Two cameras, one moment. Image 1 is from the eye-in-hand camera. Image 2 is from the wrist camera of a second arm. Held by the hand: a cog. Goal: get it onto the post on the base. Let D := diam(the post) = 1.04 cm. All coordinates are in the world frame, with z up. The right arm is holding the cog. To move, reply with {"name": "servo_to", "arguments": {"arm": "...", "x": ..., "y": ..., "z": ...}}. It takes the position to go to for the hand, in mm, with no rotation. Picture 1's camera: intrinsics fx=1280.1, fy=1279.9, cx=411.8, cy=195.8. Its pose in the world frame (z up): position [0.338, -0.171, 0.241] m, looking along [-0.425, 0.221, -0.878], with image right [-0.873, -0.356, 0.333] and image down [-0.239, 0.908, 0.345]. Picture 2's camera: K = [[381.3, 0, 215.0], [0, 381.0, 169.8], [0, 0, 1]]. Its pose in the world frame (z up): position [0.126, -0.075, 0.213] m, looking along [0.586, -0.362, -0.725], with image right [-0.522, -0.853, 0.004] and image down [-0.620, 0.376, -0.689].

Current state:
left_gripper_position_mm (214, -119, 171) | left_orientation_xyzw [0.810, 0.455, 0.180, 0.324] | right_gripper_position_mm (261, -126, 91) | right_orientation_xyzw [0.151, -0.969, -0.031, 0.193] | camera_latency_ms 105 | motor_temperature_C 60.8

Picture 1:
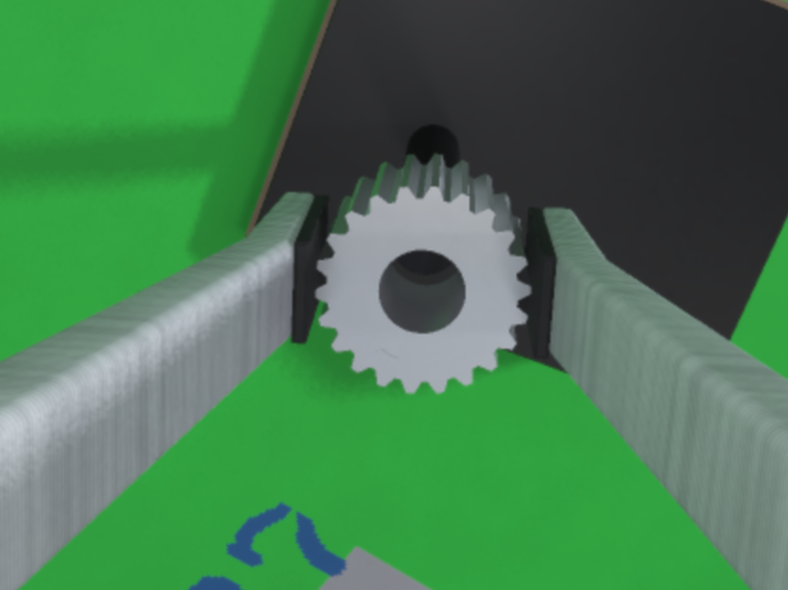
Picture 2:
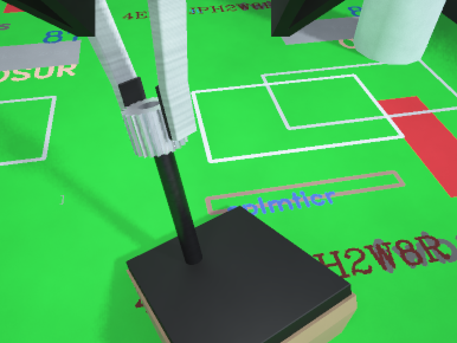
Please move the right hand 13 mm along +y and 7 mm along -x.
{"name": "servo_to", "arguments": {"arm": "right", "x": 254, "y": -113, "z": 91}}
